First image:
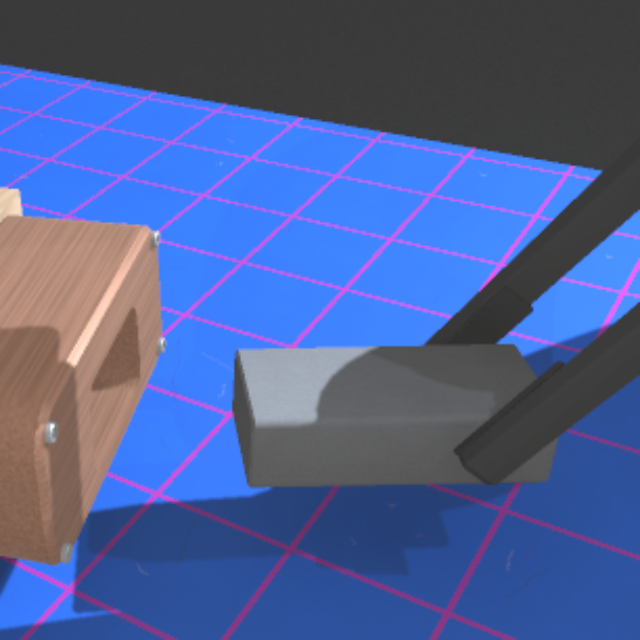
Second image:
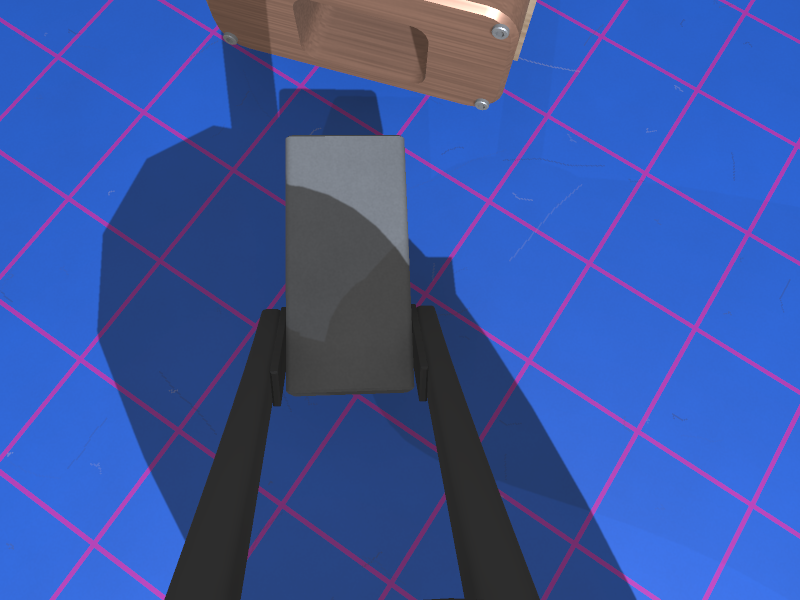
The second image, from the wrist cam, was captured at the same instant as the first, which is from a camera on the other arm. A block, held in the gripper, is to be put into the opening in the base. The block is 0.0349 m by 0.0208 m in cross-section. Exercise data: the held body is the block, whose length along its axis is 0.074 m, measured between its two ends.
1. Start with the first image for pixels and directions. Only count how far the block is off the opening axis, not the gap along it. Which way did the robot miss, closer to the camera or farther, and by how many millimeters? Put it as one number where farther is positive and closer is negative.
+8.0 mm
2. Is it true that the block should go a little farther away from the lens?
No
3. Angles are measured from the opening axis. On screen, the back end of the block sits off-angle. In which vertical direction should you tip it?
Down
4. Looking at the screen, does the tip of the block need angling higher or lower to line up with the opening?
Higher
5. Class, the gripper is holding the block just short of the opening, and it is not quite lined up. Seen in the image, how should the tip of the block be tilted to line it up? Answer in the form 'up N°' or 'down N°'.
up 8°
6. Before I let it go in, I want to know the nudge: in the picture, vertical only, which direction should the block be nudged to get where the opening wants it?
Up
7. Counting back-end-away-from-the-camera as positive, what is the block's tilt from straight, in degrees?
17 degrees
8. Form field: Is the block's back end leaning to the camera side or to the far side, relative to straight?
The back end leans 17° to the far side.
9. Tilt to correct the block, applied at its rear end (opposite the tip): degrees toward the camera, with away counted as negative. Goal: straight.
17°
